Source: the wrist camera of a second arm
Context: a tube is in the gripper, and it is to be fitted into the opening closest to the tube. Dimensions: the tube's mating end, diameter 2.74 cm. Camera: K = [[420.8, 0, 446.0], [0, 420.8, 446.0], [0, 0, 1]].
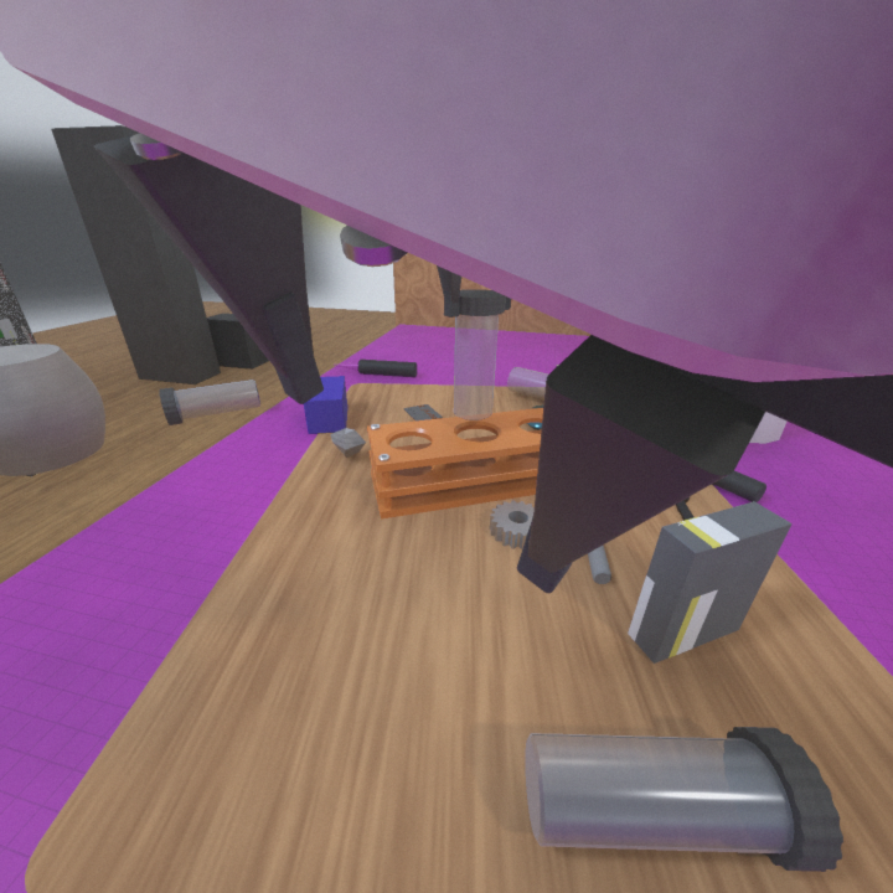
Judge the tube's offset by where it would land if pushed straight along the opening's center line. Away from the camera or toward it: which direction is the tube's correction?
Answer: Toward the camera.
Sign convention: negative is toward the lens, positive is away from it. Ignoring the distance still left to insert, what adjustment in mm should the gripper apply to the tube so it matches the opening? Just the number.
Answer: -5.5
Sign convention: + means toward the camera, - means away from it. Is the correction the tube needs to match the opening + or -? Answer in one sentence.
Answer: The correction is +.
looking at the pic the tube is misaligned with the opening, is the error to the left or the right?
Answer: to the left
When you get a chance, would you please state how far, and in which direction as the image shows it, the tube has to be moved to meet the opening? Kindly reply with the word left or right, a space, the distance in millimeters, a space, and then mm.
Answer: right 3.9 mm
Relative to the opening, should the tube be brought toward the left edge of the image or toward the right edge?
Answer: It should be brought toward the right edge.
